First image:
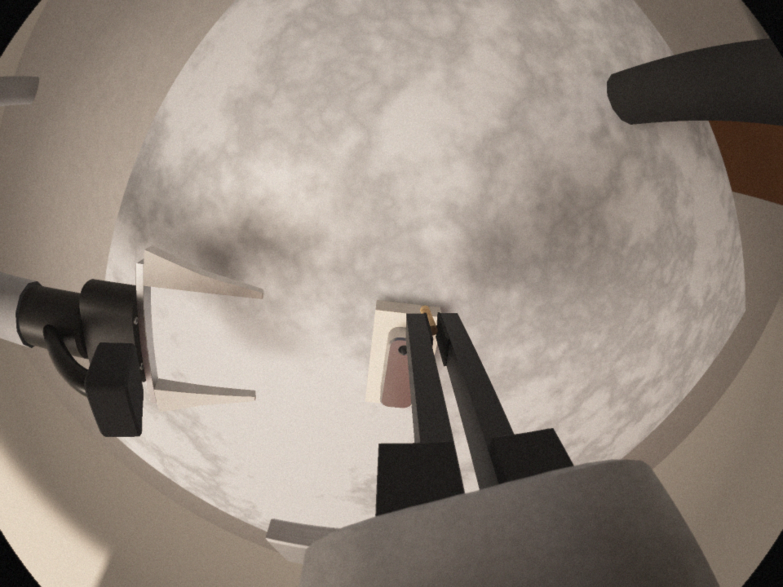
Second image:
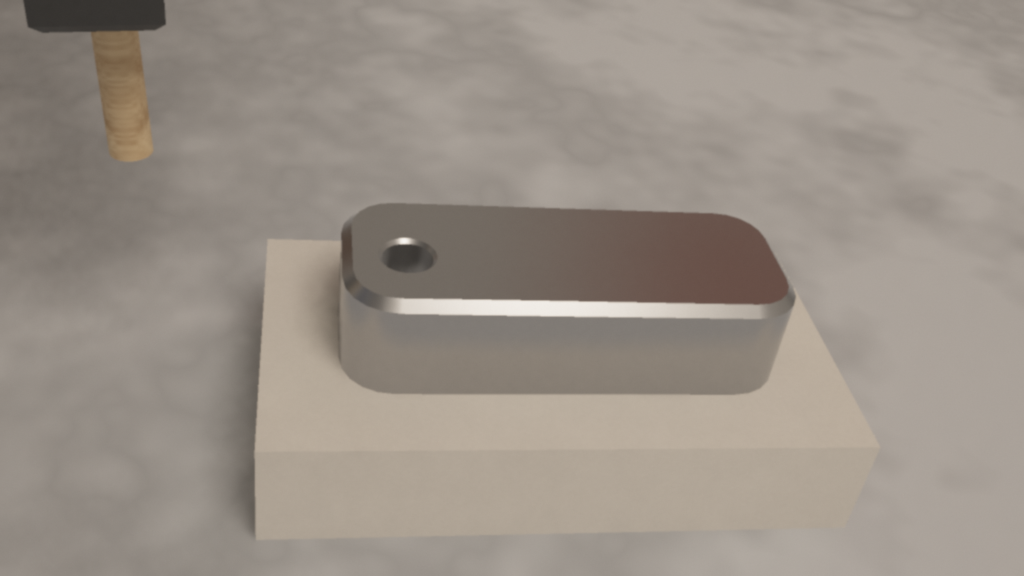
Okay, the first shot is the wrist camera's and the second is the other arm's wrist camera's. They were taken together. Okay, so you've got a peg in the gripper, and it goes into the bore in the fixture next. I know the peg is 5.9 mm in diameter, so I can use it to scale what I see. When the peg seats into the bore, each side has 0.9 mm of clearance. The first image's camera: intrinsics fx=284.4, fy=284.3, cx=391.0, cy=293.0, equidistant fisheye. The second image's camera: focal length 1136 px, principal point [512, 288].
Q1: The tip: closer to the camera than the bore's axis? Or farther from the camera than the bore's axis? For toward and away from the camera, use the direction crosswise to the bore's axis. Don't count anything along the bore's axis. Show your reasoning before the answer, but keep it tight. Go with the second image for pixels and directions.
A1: The second image: tip at [131, 151], bore at [407, 255]
The first image: tip at [424, 309], bore at [404, 350]
Let g be the gap along the axis, d the offset away from the second image's camera, and s the offset to the right in the second image
s ≈ -38.5 mm
In the second image it looks 11.0 mm out along the axis: 0.81 g + 0.57 d + 0.08 s = 11.0
In the first image it looks 14.4 mm across the axis (right is positive): 0.98 d - 0.18 s = 14.4
Solving: g = 12.0 mm, d = 7.6 mm
Final answer: farther

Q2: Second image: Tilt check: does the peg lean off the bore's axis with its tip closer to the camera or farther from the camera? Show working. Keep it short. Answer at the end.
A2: If it were straight, the peg would be seen about 59° from end-on
It's seen about 61° from end-on
Its rear end leans 61 - 59 = 2° farther from the camera, so its tip points closer to the camera
Final answer: closer

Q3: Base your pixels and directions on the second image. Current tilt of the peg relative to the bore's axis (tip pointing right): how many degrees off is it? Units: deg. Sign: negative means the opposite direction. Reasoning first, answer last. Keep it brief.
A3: Tip at [131, 151]
10 mm back along its center line: [122, 85]
If it were straight, that would be at [125, 86]
The difference has a component of 3.9 px left
At about 7.87 px/mm, that's 3.9 / 7.87 = 0.5 mm
Its rear end leans asin(0.5 / 10) = 3° that way, so its tip points right
Final answer: 3
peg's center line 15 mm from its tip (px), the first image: [428, 320]
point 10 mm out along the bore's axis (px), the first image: [404, 358]
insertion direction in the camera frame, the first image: [0.00, -0.38, 0.92]
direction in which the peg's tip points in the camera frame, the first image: [-0.03, -0.34, 0.94]
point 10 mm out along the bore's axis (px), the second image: [412, 197]
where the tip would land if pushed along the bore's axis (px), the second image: [137, 222]
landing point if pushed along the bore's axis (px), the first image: [422, 301]
